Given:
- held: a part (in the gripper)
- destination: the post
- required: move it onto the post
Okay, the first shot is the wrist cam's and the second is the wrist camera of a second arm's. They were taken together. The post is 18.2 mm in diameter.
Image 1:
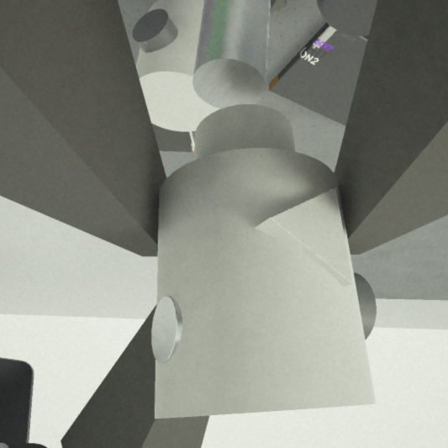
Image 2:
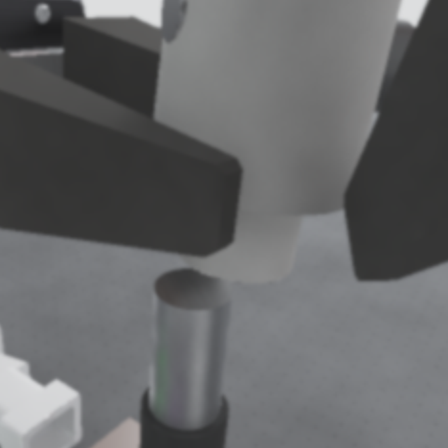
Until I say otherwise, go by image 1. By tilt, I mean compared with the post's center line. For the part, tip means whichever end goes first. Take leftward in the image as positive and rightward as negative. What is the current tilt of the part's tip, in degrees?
7.3°
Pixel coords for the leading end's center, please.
(243, 135)
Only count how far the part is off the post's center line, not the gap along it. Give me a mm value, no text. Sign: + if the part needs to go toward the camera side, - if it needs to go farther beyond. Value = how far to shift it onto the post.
7.0
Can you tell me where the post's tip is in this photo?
(229, 86)
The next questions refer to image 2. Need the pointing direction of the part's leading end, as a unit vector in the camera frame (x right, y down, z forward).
[-0.10, 0.92, 0.38]
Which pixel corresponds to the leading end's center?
(233, 258)
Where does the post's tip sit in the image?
(193, 288)
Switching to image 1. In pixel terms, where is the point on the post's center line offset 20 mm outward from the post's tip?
(222, 154)
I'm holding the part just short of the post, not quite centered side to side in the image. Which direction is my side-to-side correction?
Leftward.
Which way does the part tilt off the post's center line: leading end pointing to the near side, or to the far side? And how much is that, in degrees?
far side, 0.8 deg
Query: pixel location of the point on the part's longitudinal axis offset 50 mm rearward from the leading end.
(258, 334)
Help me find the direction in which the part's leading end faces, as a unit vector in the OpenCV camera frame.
[-0.06, -0.92, 0.40]
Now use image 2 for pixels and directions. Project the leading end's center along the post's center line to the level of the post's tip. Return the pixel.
(230, 293)
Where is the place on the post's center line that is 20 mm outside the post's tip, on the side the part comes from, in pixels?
(198, 208)
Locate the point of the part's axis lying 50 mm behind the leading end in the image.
(277, 16)
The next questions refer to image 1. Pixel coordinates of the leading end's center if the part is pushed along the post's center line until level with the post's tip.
(245, 106)
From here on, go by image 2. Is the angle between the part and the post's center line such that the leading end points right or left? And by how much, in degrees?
left, 4.0 deg
